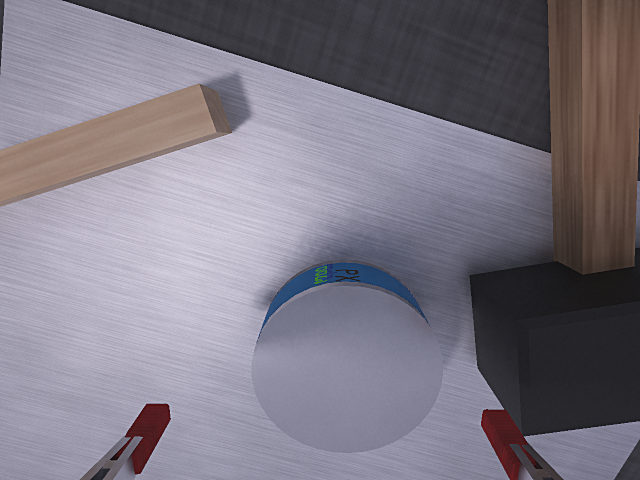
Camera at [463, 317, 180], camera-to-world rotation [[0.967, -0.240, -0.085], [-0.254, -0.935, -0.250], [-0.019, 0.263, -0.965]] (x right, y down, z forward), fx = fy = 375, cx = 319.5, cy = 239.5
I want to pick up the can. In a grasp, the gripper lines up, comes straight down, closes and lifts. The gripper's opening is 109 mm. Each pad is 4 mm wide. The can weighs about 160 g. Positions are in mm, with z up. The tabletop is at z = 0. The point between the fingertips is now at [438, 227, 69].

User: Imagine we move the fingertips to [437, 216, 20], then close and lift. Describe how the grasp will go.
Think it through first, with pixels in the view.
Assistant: Open fingertips: [217, 359] and [441, 362]
Their height above the table: 20 mm
Way in: clear.
The fingers overlap it by 15 mm from their tips.
Width at the pads: 84 mm
Once gripped, the pads press on it head-on.
Weight: about 160 g
Center of mass: [344, 353], 3 mm horizontally from the middle of where it's gripped
The pads can hold that.
Answer: It's held firmly, and lifts cleanly.

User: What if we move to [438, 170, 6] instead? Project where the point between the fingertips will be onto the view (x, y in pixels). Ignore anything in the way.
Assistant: [351, 416]

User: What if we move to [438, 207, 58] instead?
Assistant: [337, 436]

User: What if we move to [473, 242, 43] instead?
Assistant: [399, 319]

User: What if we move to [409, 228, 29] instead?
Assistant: [262, 363]

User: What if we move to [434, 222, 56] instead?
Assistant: [316, 402]
